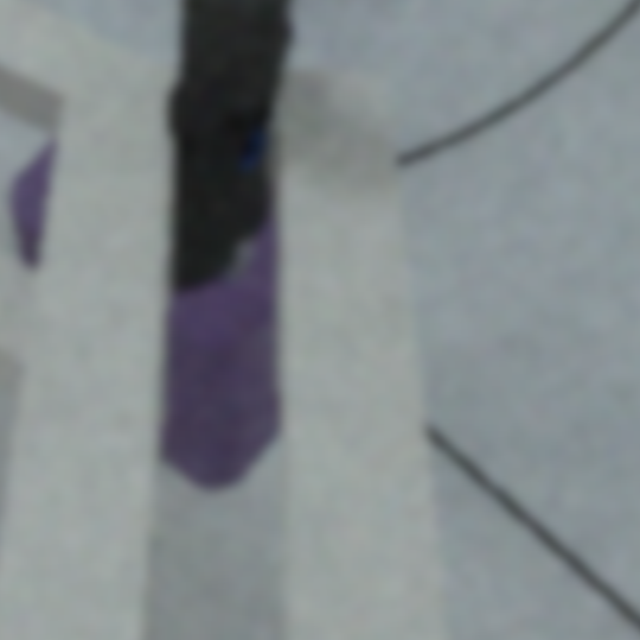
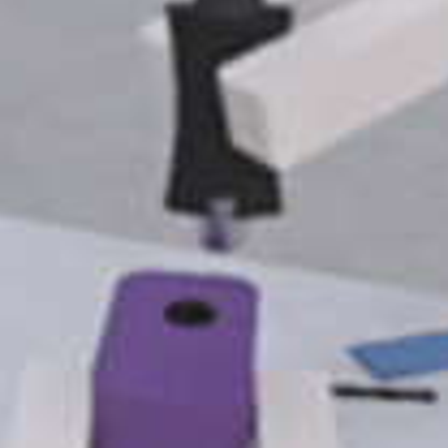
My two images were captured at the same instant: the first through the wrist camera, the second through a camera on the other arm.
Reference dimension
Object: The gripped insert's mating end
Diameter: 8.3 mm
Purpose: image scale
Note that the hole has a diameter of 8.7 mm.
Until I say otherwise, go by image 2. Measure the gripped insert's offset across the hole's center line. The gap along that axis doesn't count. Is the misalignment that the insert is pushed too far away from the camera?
Yes

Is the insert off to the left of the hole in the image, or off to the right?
It's off to the right.

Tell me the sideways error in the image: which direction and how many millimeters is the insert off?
Right, 4 mm
